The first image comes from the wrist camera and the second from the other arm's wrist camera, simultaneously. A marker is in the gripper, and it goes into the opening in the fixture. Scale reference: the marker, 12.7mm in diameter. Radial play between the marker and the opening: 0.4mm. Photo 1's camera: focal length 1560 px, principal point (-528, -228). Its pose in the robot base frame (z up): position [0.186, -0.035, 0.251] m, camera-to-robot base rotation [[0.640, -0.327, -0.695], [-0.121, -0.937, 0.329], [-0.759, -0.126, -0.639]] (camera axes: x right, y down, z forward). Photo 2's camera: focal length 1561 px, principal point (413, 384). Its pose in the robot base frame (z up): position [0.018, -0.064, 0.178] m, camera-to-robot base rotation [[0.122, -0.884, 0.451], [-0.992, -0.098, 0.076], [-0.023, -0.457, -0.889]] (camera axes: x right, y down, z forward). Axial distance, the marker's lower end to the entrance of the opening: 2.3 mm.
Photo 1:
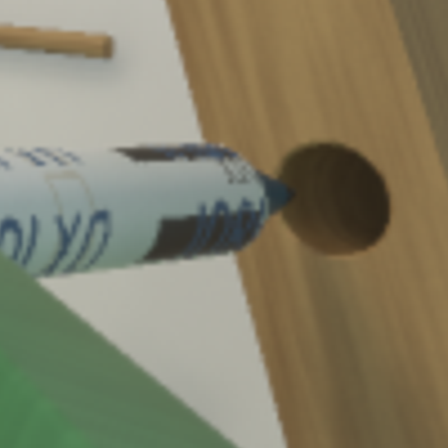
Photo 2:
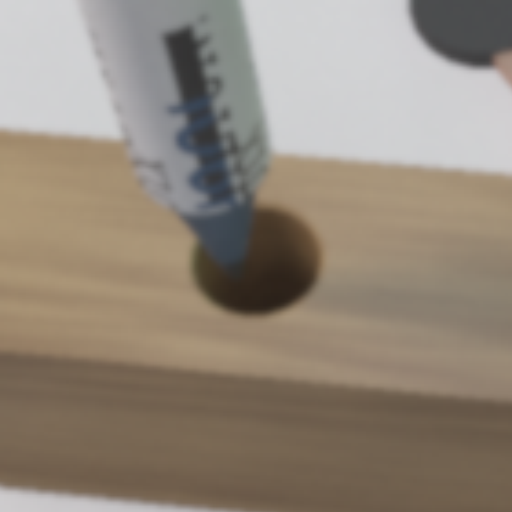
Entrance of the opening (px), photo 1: (330, 199)
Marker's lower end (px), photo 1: (291, 192)
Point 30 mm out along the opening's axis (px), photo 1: (221, 212)
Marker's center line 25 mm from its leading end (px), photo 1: (196, 200)
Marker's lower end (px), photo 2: (235, 274)
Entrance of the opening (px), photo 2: (257, 258)
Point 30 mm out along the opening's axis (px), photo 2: (219, 79)
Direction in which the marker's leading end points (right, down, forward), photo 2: [0.04, 0.45, 0.89]
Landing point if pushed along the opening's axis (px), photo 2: (238, 285)
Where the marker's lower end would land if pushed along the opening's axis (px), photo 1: (298, 191)
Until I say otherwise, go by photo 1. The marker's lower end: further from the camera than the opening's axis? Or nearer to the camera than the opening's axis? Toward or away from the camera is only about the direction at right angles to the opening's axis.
Further
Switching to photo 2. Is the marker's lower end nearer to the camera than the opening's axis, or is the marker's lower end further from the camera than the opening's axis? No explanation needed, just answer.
Nearer
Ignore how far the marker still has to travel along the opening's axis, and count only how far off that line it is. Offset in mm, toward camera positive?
2.7 mm
